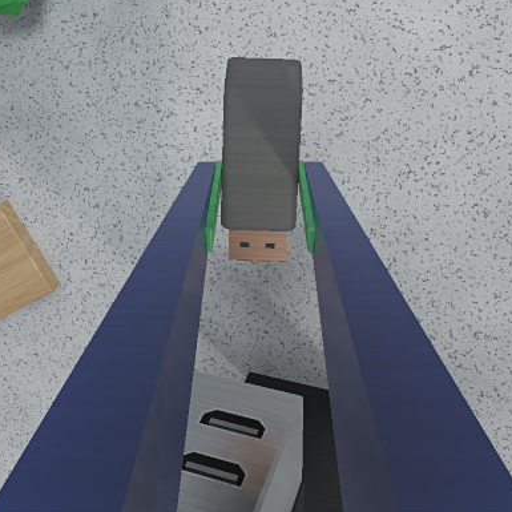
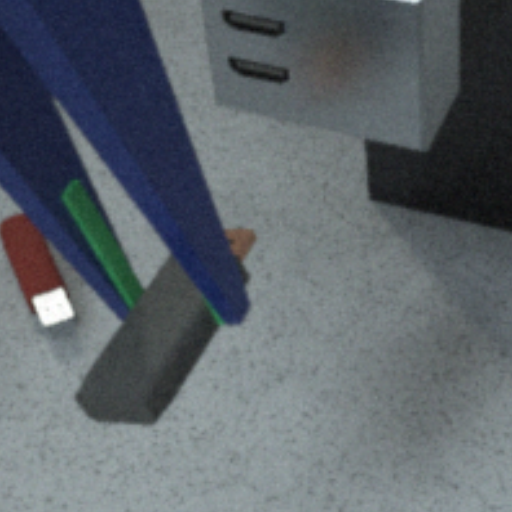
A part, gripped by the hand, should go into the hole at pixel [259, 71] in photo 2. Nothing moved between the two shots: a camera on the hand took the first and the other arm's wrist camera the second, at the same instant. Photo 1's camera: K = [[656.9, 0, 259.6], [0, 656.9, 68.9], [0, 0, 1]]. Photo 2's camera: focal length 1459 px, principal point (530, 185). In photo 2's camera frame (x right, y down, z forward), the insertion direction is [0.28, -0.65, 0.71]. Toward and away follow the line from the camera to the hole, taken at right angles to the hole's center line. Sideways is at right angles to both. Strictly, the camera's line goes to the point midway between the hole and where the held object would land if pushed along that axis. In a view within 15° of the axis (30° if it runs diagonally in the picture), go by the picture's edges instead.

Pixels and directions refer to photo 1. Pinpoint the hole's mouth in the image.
(233, 422)
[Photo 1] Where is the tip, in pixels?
(256, 256)
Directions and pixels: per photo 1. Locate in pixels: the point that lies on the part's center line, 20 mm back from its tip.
(259, 180)
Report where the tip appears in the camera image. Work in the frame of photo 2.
(230, 235)
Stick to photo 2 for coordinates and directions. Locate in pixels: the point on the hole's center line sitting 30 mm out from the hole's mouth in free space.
(198, 158)
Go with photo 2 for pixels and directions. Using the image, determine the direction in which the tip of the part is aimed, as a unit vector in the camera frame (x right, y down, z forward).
[0.31, -0.66, 0.68]
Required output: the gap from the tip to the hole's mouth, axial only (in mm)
27.0
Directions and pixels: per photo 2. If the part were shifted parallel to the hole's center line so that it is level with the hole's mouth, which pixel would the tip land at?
(281, 156)
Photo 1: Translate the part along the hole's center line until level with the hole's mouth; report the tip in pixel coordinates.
(257, 352)
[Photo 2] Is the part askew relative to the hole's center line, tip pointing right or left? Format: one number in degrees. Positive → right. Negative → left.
1
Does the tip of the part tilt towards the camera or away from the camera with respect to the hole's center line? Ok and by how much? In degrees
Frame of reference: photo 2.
2° towards
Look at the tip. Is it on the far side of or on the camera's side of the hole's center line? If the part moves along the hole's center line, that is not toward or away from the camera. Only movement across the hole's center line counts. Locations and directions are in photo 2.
far side
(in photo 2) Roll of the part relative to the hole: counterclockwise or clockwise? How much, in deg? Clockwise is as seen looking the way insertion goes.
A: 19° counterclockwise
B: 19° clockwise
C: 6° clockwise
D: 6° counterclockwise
A
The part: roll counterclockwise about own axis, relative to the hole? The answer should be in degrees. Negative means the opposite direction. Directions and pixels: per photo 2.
19
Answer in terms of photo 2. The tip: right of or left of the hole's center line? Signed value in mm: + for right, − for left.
14.3
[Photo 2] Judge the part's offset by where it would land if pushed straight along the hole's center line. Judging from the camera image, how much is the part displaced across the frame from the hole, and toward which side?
14.3 mm toward the right
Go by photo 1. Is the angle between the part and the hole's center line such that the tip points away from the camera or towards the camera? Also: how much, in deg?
1° towards
